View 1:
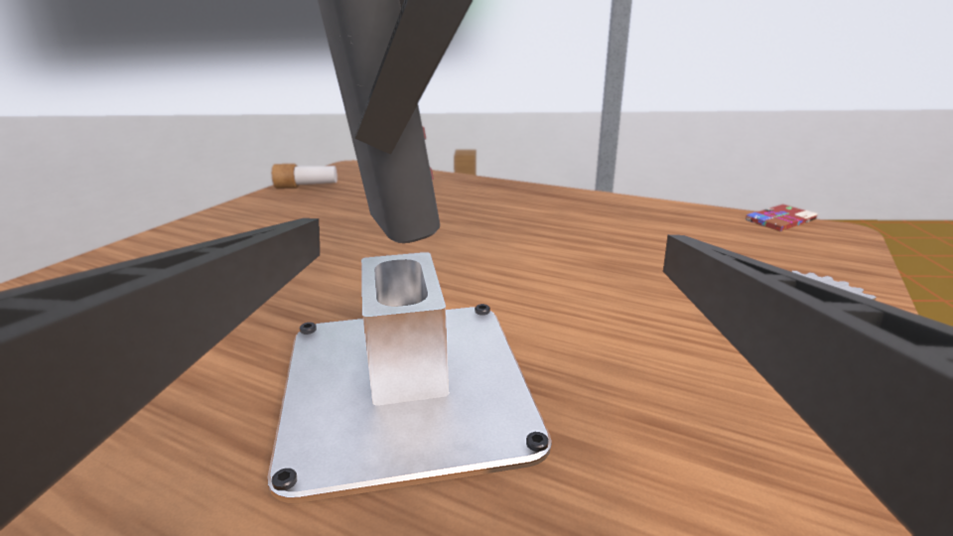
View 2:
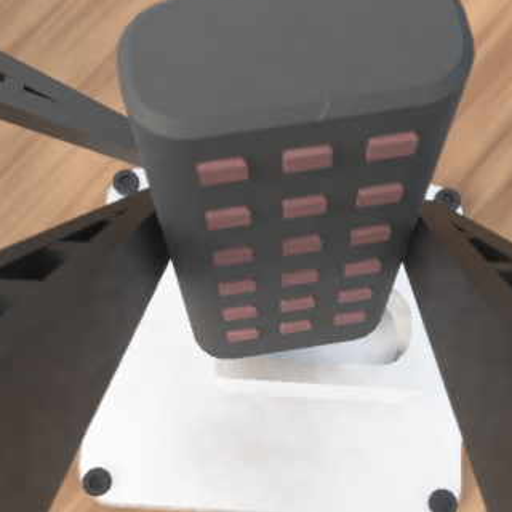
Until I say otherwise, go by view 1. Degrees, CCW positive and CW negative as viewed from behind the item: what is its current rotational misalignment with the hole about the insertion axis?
12°
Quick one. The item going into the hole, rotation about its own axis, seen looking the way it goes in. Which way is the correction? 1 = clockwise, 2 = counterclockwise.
1
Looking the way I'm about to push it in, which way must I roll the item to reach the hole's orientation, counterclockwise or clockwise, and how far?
Clockwise, 12°.
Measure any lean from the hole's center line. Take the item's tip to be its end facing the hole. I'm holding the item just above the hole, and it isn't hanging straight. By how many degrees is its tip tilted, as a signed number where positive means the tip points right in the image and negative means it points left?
8°
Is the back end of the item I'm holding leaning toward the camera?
Yes.
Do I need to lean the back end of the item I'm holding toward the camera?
No.
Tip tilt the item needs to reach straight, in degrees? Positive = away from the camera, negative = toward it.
-2°
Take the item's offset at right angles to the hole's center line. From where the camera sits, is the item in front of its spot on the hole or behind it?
in front
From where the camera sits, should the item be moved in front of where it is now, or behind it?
behind
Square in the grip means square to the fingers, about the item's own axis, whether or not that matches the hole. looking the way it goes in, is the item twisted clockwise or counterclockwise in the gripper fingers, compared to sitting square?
counterclockwise
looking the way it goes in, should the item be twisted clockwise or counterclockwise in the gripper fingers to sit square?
clockwise
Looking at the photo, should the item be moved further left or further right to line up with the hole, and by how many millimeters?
Further left, 2.8 mm
